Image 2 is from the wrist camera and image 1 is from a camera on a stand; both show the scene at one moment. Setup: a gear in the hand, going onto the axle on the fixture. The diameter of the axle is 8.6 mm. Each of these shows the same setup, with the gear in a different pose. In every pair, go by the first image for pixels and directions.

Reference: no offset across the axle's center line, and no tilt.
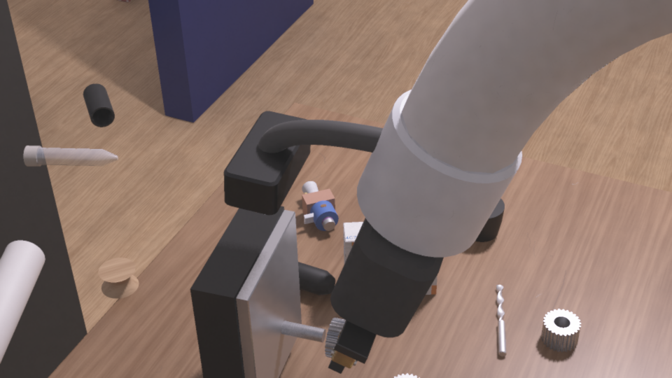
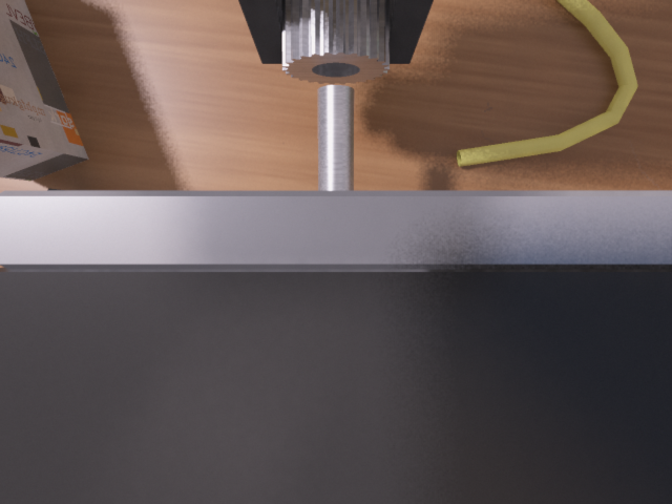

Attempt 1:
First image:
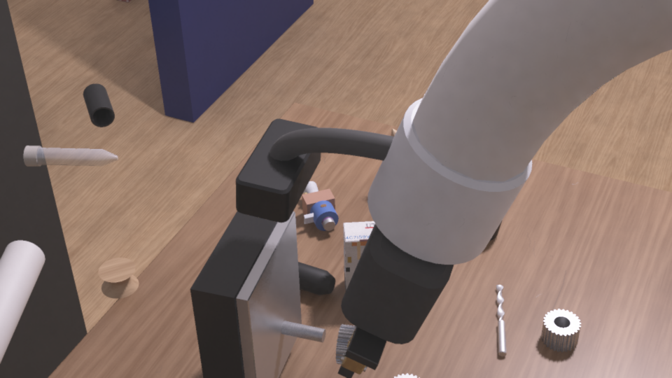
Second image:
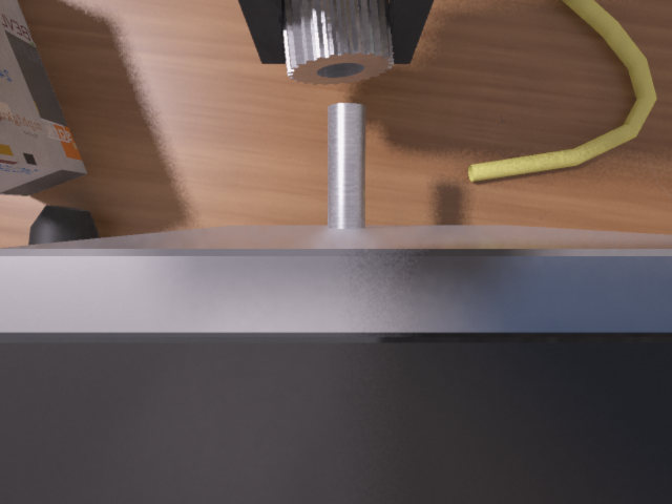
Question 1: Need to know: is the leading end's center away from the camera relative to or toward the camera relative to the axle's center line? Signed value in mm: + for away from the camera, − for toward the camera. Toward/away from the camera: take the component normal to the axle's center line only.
5.4

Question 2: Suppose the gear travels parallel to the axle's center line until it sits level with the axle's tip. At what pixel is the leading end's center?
(324, 341)

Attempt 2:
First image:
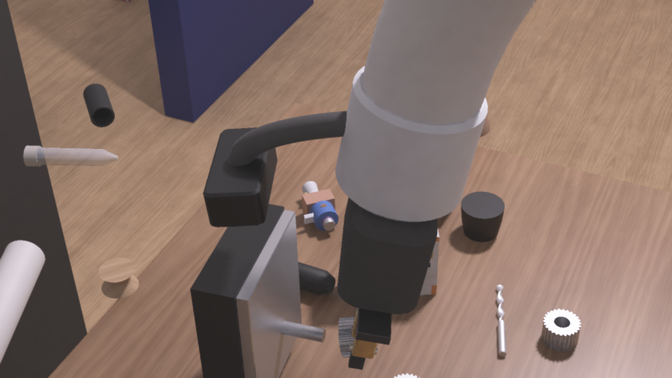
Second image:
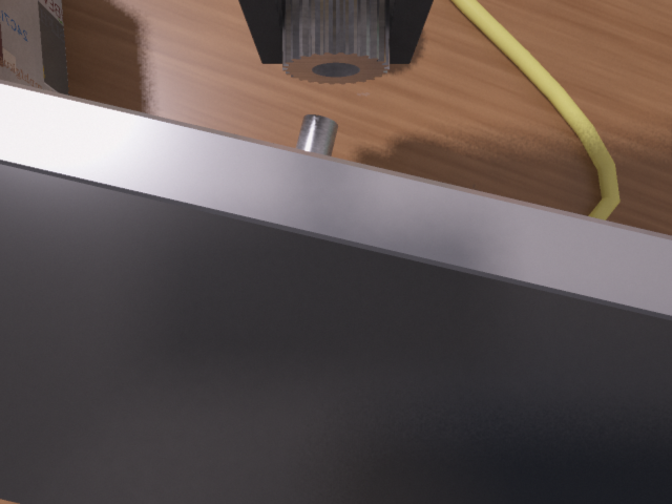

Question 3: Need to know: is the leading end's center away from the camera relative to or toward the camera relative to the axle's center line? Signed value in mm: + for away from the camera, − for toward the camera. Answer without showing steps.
-2.3

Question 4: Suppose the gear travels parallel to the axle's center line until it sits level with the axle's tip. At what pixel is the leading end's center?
(323, 334)
